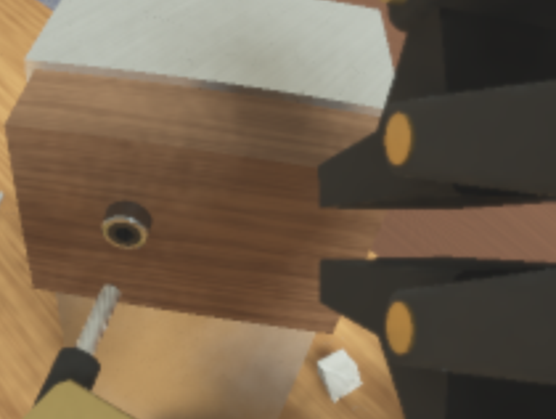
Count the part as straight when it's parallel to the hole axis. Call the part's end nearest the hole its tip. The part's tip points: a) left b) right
b
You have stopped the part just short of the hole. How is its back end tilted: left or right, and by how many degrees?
Left, 8°
